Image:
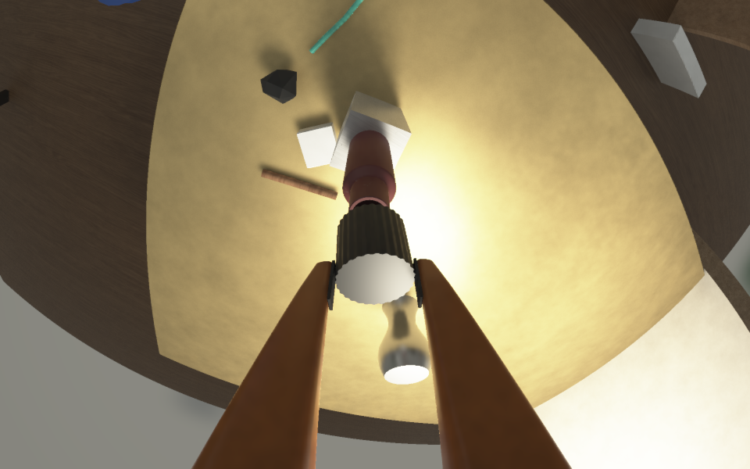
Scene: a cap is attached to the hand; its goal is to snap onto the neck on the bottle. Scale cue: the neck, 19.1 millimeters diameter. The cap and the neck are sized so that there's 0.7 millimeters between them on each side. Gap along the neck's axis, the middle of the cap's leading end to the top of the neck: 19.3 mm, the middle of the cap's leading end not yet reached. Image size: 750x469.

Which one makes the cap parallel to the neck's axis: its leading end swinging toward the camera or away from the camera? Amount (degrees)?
Away, 4°

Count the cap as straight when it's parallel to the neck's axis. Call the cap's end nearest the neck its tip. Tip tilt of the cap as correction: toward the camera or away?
As correction, the tip should be tilted 4° away from the camera.

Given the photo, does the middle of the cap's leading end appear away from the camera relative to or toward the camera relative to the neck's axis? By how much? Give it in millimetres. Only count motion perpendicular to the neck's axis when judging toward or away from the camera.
Toward, 5.3 mm

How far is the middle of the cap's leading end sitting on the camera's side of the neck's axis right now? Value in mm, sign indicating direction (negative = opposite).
5.3

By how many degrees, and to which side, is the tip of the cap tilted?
3° to the left

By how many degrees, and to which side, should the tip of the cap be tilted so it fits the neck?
3° to the right

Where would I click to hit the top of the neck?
(369, 215)

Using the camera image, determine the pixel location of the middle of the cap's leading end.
(371, 231)

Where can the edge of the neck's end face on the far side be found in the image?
(369, 232)

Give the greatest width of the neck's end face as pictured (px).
43 px

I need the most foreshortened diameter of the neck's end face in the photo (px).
36 px

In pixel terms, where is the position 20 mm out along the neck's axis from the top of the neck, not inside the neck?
(369, 243)

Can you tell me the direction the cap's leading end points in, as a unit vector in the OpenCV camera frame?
[-0.07, -0.66, 0.75]

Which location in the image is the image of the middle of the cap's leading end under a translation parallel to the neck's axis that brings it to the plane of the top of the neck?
(370, 204)
